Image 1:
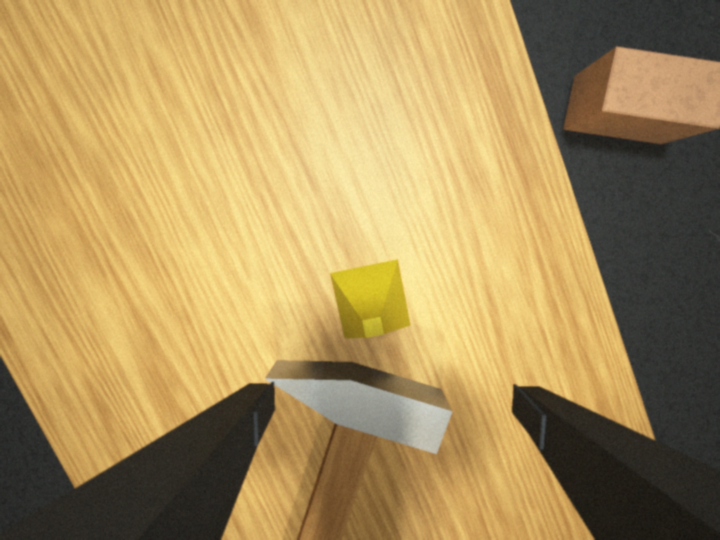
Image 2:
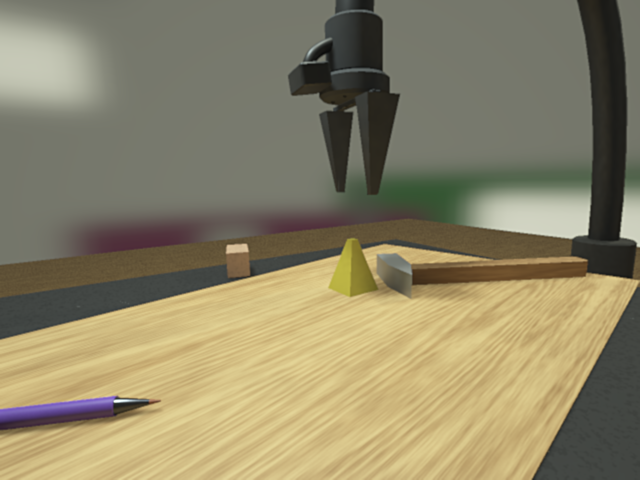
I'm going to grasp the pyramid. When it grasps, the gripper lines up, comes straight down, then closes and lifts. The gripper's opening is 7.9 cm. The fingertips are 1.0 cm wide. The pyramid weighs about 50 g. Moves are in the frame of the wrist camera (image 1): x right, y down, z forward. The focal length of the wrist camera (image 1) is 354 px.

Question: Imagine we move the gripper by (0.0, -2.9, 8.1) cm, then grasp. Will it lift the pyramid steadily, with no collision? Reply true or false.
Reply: true
